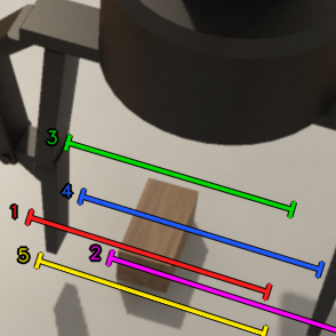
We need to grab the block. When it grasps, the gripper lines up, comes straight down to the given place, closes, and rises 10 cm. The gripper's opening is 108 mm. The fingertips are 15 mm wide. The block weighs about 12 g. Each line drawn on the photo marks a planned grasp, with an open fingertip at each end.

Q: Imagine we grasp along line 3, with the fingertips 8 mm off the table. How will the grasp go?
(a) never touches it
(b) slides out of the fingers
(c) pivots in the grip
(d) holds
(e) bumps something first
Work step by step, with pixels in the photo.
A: Open fingertips: [67, 142] and [292, 209]
Way in: clear.
Between the pads: nothing. They close 8 mm to the side of it.
Answer: a
